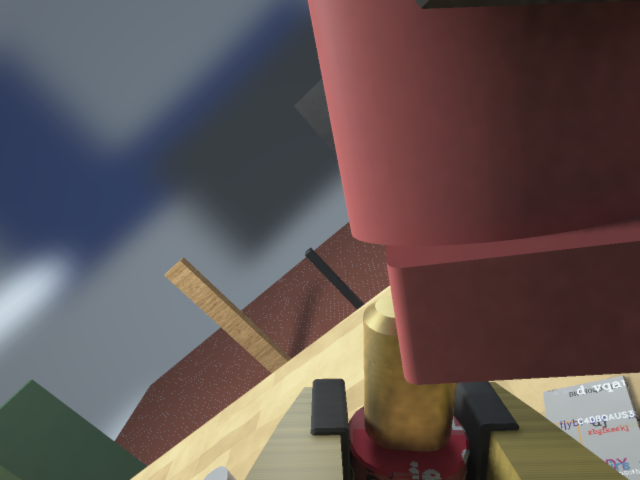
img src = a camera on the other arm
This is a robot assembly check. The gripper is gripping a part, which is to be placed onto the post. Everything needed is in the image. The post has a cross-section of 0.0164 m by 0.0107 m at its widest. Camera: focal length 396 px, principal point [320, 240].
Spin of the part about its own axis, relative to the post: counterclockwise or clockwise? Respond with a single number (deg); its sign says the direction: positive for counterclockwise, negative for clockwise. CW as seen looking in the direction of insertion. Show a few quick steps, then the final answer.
Across its leading end, its midline runs from [400, 330] to [613, 313]
Matched to the post, that would run from [400, 331] to [612, 312]
So it's rolled about 1° clockwise
So: -1
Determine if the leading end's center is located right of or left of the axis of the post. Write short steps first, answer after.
Leading end at [501, 322], post at [412, 306]
Gap along the axis ≈ 4.2 mm
Pushed straight on, it lands at [497, 347]
Its miss has a component of 87.9 px right
Scale that way ≈ 6.95 px/mm
Offset = 87.9 / 6.95 = 12.6 mm
So: right
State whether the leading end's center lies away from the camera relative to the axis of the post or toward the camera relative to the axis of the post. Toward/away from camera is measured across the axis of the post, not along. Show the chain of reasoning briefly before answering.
Leading end at [501, 322], post at [412, 306]
Gap along the axis ≈ 4.2 mm
Pushed straight on, it lands at [497, 347]
Its miss has a component of 26.8 px toward the camera
Scale that way ≈ 3.83 px/mm
Offset = 26.8 / 3.83 = 7.0 mm
So: toward
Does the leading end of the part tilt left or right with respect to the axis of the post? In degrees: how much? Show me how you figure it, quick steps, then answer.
Leading end at [501, 322]
30 mm back along its center line: [495, 91]
If it were straight, that would be at [539, 86]
The difference has a component of 44.7 px left
At about 10.47 px/mm, that's 44.7 / 10.47 = 4.3 mm
Its tail end leans asin(4.3 / 30) = 8° that way, so its leading end points right
So: right, 8°
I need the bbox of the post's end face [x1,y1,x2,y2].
[375, 295, 451, 318]
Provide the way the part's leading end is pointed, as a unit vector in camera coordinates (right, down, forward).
[0.20, 0.90, 0.39]
